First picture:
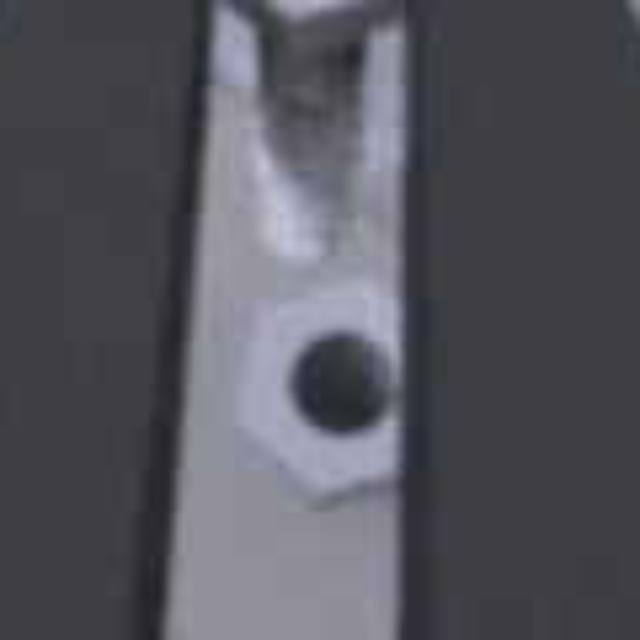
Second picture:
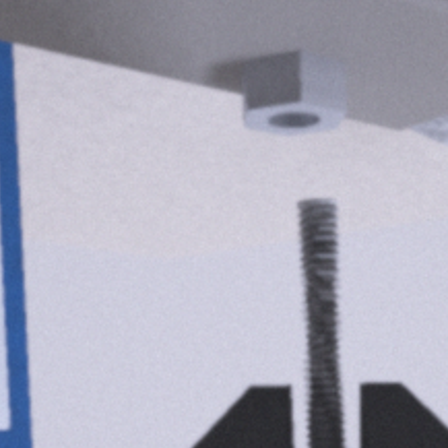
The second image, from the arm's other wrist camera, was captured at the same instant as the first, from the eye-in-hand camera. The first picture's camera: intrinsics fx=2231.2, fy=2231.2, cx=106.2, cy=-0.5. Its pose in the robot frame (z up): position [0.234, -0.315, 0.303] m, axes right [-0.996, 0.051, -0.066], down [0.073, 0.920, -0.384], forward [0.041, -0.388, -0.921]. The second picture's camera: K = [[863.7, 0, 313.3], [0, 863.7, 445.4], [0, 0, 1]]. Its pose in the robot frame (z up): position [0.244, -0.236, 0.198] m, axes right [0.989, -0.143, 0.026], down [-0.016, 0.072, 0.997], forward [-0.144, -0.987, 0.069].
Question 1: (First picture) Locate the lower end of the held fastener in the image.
(307, 218)

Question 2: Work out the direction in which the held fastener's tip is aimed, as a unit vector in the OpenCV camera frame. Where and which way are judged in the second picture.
[-0.04, -0.99, -0.13]

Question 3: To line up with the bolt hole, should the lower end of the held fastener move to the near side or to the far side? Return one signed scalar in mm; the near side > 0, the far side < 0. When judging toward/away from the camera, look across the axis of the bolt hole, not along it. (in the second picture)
8.0

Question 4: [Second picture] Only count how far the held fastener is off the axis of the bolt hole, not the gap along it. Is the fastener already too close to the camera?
No

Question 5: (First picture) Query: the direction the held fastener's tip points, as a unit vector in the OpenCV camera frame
[0.07, 0.44, 0.90]

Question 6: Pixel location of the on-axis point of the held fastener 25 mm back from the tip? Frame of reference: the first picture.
(311, 45)

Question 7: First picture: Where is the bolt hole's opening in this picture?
(343, 383)

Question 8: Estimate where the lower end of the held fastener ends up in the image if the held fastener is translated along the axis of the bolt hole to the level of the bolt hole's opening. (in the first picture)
(305, 257)

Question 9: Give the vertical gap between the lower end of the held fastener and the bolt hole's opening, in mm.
8.4 mm

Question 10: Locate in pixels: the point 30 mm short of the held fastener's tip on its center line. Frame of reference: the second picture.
(325, 419)

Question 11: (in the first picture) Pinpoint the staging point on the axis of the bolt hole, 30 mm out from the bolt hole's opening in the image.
(362, 249)

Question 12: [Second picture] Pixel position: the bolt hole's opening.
(293, 120)

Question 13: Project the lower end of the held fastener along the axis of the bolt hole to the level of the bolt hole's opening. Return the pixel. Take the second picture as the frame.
(316, 138)

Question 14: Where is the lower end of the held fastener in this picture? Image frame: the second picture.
(317, 201)

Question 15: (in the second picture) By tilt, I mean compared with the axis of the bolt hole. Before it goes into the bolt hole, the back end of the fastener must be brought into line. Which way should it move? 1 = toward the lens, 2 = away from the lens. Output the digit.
1

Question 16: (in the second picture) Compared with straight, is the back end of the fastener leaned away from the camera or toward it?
Away from the camera

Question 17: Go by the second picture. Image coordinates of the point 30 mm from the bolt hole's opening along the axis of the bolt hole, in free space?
(300, 358)
